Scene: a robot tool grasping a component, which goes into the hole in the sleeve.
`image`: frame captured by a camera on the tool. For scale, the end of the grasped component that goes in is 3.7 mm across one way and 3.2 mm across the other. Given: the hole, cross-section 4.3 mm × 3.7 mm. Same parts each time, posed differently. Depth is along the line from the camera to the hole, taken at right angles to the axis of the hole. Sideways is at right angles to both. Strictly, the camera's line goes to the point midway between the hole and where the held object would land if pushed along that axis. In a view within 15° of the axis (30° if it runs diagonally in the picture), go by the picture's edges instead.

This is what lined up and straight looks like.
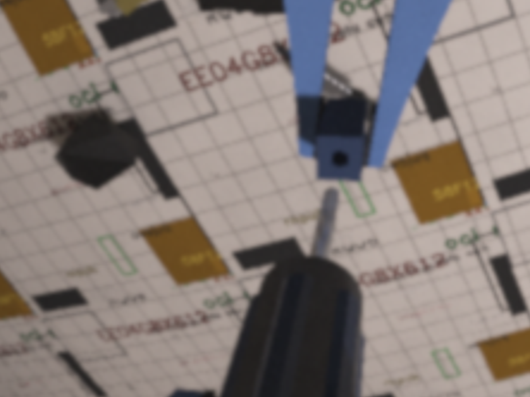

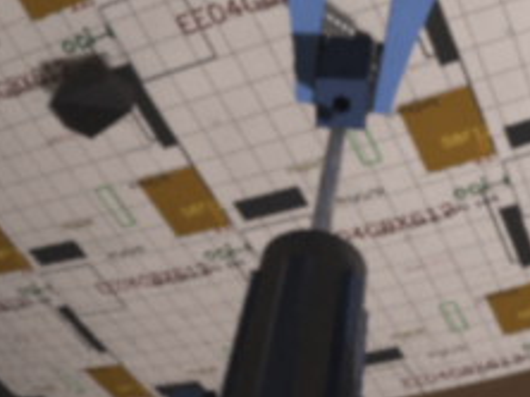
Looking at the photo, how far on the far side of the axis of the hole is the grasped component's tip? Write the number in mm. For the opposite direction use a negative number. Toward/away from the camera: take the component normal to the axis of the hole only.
4.0
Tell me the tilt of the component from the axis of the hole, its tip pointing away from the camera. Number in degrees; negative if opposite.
-8
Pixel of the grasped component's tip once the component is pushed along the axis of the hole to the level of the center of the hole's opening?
(339, 122)
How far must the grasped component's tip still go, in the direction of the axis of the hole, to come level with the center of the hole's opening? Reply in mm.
4.8 mm

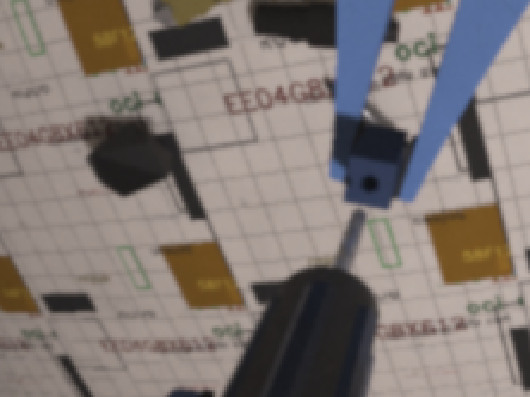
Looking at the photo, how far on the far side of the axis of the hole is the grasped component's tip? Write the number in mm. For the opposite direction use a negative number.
3.9
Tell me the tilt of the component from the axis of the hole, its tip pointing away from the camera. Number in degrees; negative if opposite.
-1
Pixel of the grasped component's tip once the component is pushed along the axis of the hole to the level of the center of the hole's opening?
(366, 199)
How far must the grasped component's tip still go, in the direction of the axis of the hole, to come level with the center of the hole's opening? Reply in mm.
9.8 mm

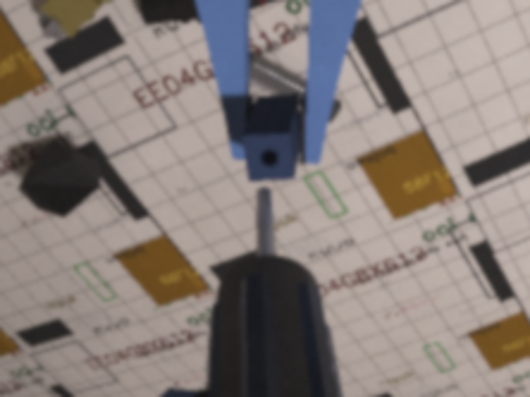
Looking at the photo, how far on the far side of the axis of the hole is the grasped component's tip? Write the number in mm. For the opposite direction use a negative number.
3.5
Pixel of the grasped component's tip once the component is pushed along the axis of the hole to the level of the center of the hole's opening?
(269, 172)
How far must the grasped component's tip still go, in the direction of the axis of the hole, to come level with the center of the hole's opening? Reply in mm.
10.7 mm

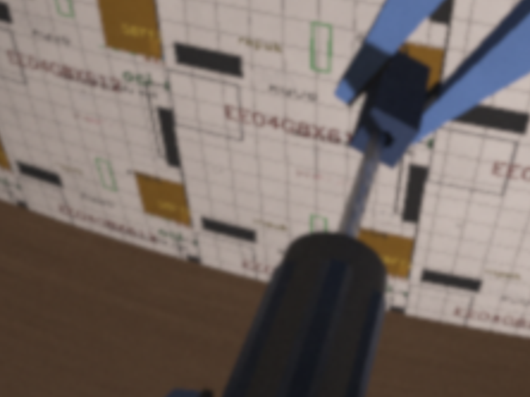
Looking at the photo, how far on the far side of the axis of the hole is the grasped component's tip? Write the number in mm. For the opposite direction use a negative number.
-0.4
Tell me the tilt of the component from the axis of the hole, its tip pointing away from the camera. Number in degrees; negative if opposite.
0
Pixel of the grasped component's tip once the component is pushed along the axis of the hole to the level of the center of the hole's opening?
(378, 136)
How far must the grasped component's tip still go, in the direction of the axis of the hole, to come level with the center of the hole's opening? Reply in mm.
0.2 mm

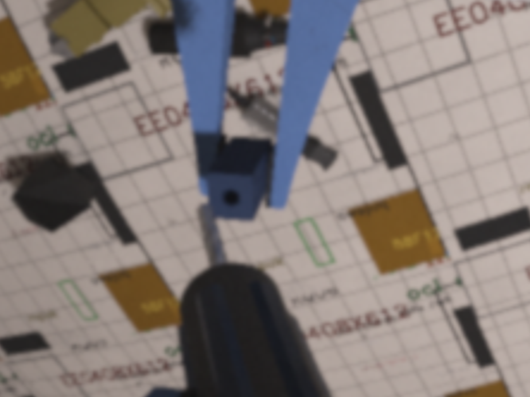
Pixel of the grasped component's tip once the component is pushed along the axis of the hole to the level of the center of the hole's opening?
(216, 189)
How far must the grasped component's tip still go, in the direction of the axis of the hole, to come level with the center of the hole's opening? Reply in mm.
11.8 mm

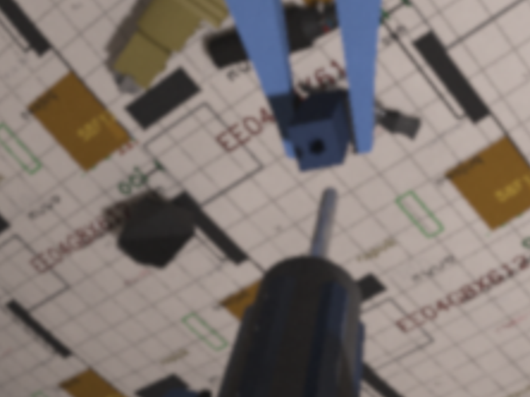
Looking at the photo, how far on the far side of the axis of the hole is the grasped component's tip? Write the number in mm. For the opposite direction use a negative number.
3.1
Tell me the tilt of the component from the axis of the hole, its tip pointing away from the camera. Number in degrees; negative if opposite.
-2
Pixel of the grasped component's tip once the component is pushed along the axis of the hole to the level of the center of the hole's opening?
(338, 167)
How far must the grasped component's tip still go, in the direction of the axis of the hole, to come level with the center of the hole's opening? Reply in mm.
15.4 mm
